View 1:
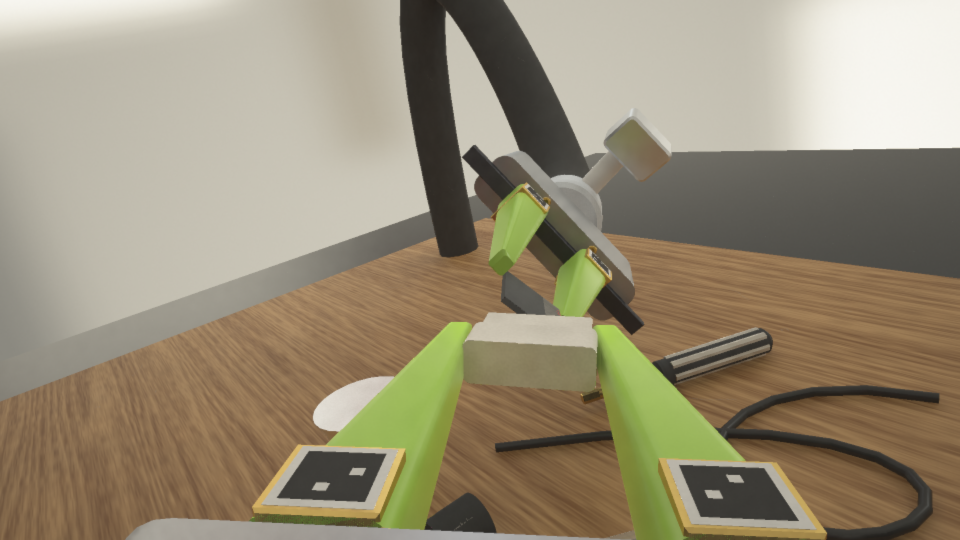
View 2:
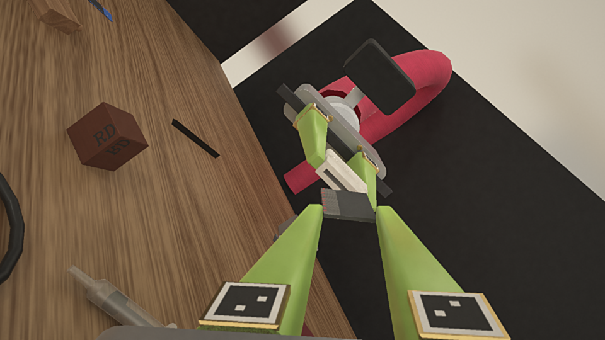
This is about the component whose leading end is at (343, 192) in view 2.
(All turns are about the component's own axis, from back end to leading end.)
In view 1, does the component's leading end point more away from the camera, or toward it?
toward
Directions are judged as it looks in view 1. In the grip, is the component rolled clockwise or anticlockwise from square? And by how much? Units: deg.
8.3° anticlockwise
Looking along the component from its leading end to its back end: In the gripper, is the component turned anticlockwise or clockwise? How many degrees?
8.3° anticlockwise
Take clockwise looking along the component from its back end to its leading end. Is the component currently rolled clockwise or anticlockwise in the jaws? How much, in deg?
8.3° clockwise
